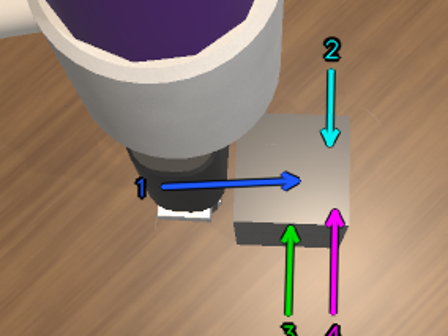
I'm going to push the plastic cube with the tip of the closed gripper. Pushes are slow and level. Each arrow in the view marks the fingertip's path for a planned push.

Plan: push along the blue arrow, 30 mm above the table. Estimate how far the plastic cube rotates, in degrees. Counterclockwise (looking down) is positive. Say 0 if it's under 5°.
0

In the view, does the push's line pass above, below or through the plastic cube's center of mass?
Through it

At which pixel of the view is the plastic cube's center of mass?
(290, 183)

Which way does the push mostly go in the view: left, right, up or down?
right

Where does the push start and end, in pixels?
From (163, 186) to (297, 180)
